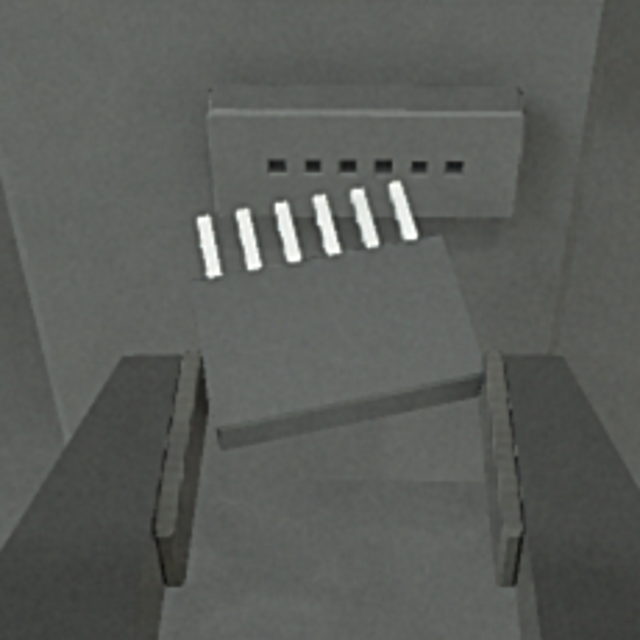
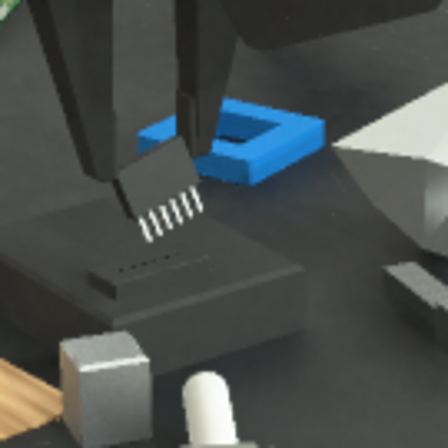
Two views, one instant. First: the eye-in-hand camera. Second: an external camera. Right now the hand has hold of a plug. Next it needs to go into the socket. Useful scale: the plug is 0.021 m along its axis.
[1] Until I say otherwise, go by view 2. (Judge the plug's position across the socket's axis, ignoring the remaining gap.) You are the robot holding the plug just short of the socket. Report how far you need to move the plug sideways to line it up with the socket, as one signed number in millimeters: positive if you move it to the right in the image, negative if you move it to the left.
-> -7 mm
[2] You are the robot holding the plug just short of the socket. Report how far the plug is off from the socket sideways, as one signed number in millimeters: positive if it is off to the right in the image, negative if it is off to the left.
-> +7 mm
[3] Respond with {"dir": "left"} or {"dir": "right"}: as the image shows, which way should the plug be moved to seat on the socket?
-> {"dir": "left"}
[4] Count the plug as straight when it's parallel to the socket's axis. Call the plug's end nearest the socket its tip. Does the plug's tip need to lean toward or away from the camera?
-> It needs to lean away from the camera.
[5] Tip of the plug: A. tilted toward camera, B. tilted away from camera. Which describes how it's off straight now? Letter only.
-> A
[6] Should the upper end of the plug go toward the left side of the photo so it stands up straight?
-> No
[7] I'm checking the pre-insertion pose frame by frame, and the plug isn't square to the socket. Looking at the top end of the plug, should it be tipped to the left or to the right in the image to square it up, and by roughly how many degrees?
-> To the right, about 21°
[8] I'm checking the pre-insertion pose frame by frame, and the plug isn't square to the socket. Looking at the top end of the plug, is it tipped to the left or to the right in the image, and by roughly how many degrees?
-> To the left, about 21°
